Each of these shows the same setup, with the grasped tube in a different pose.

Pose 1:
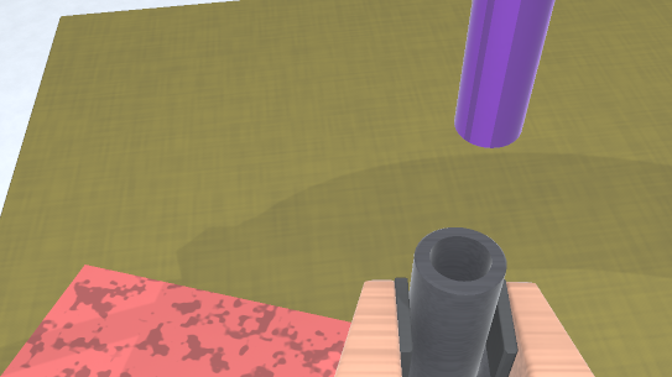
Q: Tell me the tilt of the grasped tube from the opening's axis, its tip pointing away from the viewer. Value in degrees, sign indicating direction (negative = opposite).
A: +6

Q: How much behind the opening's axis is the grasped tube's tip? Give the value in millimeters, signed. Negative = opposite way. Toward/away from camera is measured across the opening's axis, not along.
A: -3.9
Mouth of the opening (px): (460, 258)

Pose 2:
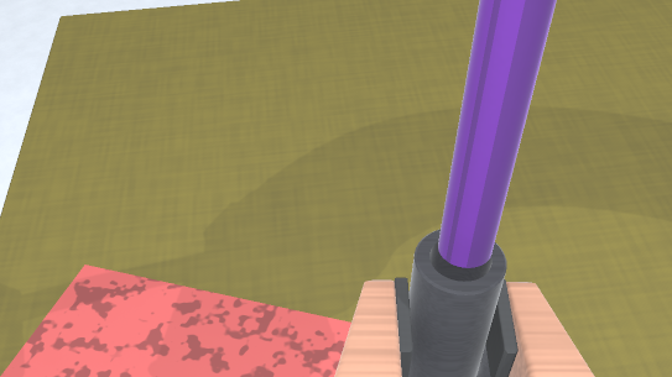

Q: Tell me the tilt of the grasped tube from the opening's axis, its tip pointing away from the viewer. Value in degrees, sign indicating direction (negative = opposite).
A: 0

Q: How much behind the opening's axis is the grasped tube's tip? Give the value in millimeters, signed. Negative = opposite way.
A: +0.2
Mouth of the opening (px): (460, 258)

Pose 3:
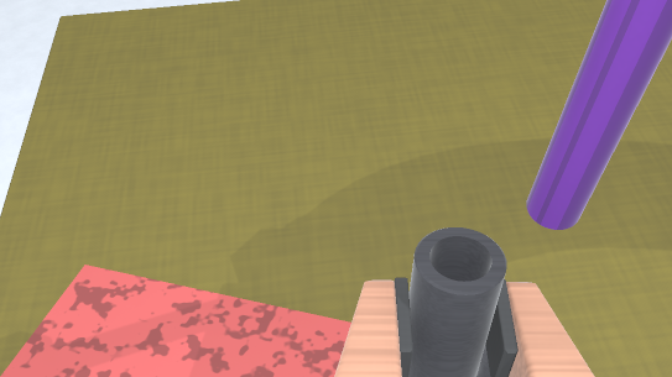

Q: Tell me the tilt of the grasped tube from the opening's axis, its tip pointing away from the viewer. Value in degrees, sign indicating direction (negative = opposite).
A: +8

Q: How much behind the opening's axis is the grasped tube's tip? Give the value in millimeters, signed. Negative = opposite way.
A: +8.7
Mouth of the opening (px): (460, 258)

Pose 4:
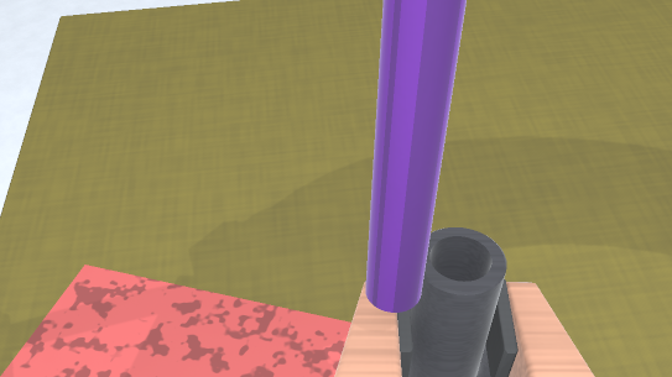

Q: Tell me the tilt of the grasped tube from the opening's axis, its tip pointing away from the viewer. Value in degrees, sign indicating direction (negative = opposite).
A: 0

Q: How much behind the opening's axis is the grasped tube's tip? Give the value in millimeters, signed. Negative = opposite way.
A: -9.7
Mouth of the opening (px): (460, 258)

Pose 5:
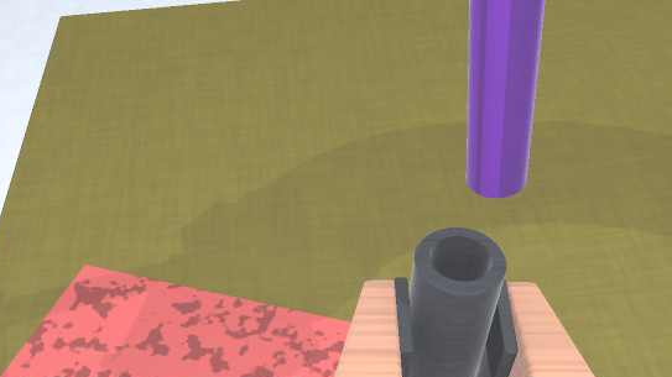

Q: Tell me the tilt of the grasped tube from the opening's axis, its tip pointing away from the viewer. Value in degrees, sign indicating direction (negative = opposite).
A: +3

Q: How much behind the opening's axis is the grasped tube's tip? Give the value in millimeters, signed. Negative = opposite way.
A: +1.4
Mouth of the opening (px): (460, 258)

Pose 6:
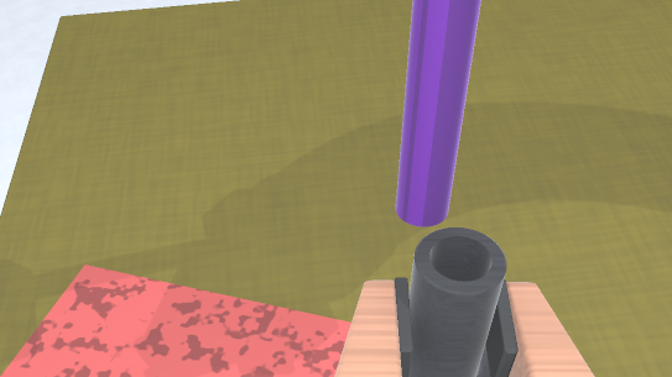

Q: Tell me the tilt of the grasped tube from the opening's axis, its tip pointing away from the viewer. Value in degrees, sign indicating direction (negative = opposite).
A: -2

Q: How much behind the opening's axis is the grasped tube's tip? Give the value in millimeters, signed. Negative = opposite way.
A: +5.7
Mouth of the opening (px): (460, 258)

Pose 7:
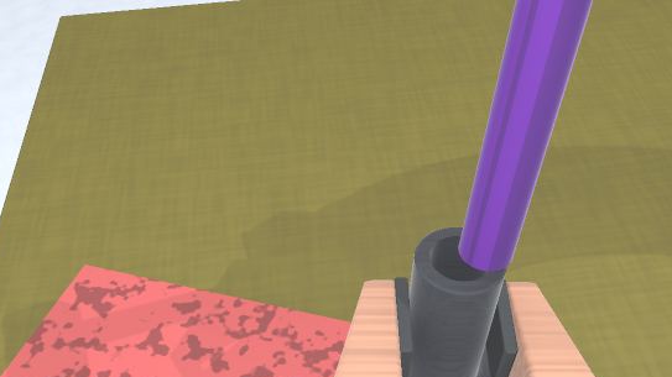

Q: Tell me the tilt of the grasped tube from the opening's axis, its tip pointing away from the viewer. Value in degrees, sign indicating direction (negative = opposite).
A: -4

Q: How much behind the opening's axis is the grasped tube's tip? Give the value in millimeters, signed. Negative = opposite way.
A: -0.3
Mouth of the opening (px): (460, 258)

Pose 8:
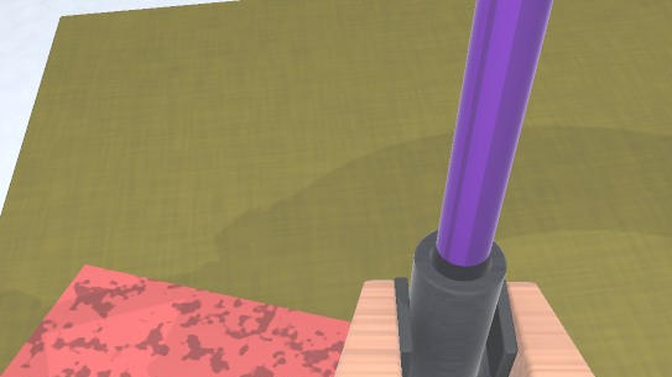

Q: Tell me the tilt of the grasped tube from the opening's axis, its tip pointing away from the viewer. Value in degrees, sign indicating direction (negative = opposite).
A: 0

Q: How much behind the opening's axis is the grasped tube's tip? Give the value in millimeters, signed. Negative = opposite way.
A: 0.0
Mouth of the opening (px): (460, 258)
